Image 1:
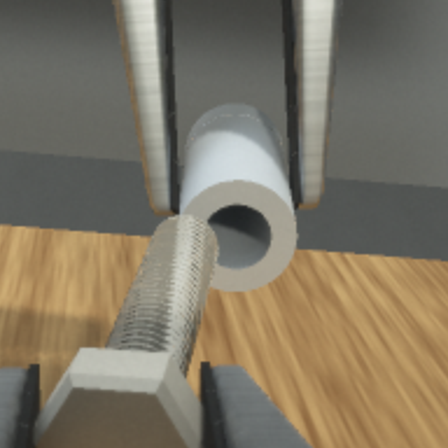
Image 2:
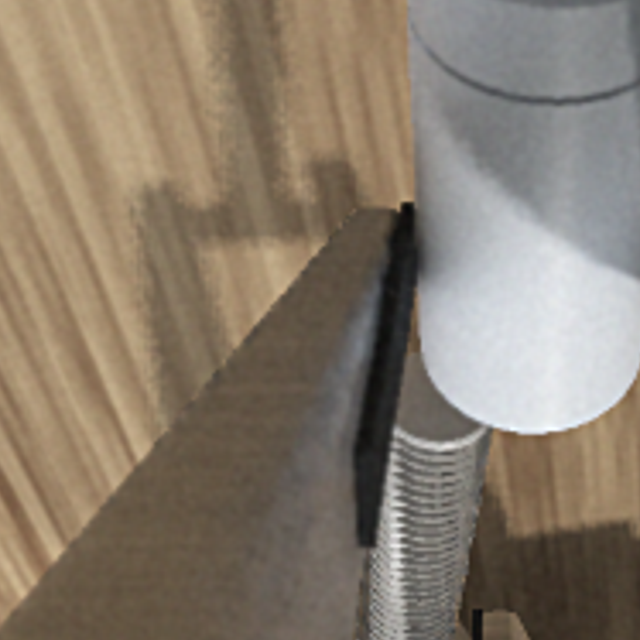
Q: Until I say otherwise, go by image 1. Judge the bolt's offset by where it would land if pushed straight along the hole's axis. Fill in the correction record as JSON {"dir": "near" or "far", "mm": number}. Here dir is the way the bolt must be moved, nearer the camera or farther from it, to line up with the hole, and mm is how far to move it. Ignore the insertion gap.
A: {"dir": "far", "mm": 1.1}
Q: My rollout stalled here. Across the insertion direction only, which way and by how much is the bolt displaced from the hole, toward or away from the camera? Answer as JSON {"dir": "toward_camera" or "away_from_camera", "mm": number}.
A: {"dir": "toward_camera", "mm": 1.1}
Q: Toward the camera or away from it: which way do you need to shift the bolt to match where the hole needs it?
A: Away
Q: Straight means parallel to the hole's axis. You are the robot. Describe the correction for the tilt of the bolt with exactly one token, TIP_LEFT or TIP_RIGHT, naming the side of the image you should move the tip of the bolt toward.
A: TIP_LEFT
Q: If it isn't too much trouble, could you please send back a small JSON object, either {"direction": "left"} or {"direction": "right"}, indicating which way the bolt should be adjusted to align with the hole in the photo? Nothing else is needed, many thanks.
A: {"direction": "right"}
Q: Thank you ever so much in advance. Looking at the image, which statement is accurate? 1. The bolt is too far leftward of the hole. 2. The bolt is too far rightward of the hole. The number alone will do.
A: 1
